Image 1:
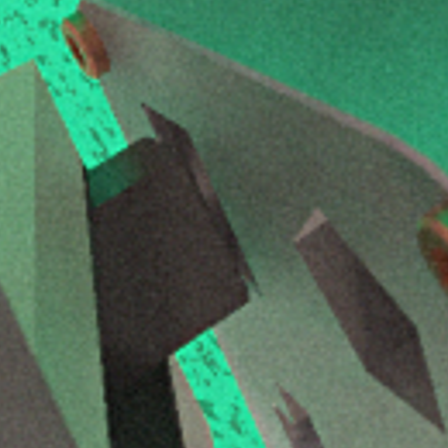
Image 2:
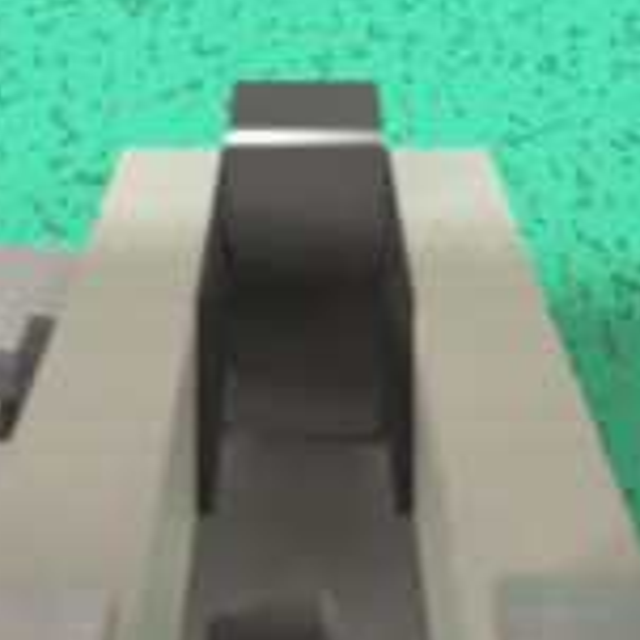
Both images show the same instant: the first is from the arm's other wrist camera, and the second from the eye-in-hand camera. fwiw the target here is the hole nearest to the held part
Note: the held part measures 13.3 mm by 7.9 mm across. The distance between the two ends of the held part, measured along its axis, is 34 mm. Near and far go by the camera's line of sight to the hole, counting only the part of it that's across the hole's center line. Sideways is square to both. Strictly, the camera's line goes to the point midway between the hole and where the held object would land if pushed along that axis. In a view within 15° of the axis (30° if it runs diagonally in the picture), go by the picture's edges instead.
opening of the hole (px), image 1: (200, 196)
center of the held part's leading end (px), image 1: (200, 212)
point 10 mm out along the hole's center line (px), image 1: (101, 260)
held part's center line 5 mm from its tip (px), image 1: (151, 244)
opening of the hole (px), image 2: (307, 391)
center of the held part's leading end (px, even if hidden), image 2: (305, 402)
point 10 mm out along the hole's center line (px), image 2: (307, 310)
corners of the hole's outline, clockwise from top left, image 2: (235, 345), (385, 353), (385, 440), (223, 431)
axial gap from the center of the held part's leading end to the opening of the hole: 1.1 mm
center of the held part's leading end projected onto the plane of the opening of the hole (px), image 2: (305, 411)
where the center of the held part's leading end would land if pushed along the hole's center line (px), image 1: (211, 205)

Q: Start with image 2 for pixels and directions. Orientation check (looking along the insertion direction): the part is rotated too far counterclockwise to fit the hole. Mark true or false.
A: True

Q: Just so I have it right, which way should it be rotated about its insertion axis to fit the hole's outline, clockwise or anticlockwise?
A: Clockwise

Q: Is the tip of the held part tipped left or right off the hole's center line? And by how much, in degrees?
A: 0 degrees

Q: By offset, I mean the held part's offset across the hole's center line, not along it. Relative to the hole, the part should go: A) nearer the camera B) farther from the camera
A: B

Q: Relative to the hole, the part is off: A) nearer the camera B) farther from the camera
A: A

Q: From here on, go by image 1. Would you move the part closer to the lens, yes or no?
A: No

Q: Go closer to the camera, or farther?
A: Farther.
